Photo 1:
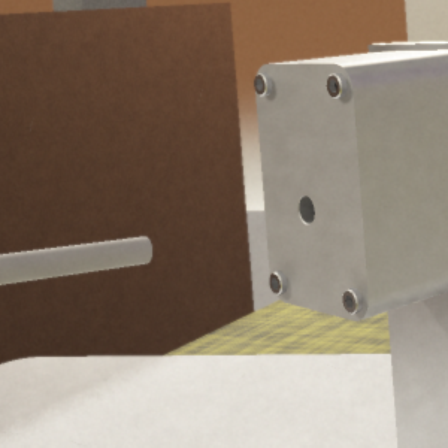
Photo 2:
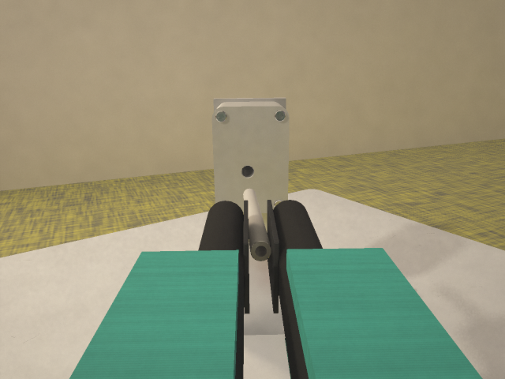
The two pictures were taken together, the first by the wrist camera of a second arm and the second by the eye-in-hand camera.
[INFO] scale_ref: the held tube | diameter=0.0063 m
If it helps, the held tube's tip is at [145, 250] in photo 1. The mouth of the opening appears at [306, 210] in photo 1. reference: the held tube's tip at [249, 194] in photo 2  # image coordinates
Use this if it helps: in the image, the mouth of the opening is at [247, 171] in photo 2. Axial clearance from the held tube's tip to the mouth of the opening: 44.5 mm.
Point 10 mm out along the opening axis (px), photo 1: [272, 217]
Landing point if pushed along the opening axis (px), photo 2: [248, 172]
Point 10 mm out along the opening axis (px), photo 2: [247, 175]
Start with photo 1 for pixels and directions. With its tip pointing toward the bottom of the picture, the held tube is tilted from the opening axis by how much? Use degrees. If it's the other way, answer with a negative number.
4.7
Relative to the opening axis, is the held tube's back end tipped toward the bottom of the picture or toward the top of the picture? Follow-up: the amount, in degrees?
4.7° up
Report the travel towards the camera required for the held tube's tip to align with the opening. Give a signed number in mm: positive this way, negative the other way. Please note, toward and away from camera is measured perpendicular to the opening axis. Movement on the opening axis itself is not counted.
-1
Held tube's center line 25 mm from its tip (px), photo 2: [251, 206]
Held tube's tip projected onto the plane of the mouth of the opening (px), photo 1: [307, 213]
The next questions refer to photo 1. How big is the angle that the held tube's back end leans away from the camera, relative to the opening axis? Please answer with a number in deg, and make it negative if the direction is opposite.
-3.1
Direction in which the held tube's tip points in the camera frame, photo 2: [-0.05, -0.19, 0.98]
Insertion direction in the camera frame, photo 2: [-0.02, -0.28, 0.96]
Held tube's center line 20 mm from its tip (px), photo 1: [59, 261]
